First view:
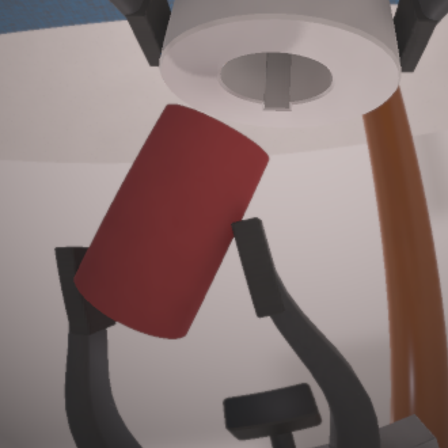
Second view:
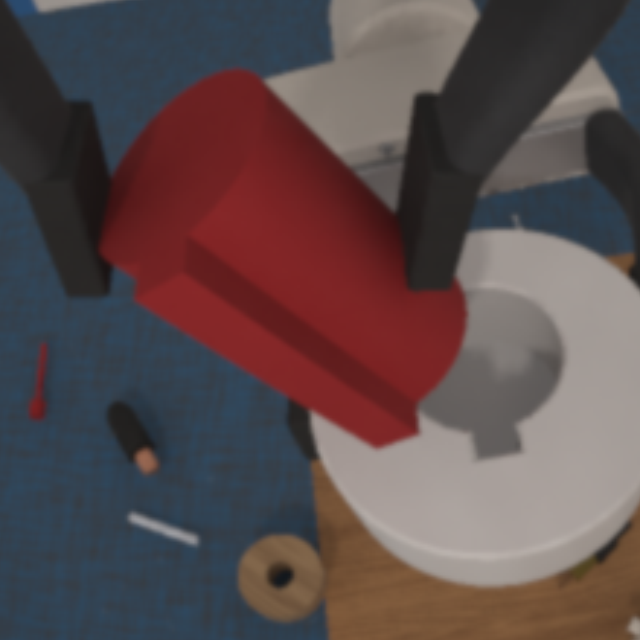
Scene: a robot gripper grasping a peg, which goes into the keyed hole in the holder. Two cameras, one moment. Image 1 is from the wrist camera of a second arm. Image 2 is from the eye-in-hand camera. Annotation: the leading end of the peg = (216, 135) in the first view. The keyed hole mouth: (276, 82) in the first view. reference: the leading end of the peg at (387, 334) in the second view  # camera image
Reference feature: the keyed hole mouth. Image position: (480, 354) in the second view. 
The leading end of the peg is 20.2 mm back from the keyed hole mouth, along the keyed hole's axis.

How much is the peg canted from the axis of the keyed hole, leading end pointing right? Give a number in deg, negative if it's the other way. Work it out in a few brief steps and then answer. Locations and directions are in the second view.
Leading end at (387, 334)
50 mm back along its center line: (239, 214)
If it were straight, that would be at (330, 185)
The difference has a component of 99.0 px left
At about 5.62 px/mm, that's 99.0 / 5.62 = 17.6 mm
Its back end leans asin(17.6 / 50) = 21° that way, so its leading end points right
Answer: 21
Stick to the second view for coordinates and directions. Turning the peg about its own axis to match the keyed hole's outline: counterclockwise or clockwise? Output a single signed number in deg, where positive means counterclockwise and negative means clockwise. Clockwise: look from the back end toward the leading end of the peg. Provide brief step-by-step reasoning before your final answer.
Across its leading end, its midline runs from (315, 365) to (465, 301)
Matched to the keyed hole, that would run from (315, 365) to (465, 301)
So it's rolled about 0°
Answer: 0
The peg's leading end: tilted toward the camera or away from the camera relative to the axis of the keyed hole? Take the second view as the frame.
Toward
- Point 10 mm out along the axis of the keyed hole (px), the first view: (274, 108)
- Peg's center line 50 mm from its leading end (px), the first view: (151, 263)
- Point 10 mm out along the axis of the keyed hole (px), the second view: (477, 333)
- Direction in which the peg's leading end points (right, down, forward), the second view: [0.62, 0.50, 0.61]
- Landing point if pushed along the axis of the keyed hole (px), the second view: (402, 376)
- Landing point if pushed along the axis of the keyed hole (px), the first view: (222, 83)
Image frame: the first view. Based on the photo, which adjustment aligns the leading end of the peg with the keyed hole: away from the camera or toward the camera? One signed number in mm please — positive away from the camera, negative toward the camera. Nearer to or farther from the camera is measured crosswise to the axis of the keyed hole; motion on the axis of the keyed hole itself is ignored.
-4.6
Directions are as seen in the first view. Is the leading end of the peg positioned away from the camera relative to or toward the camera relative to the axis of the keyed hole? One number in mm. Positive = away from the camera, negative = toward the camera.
4.6
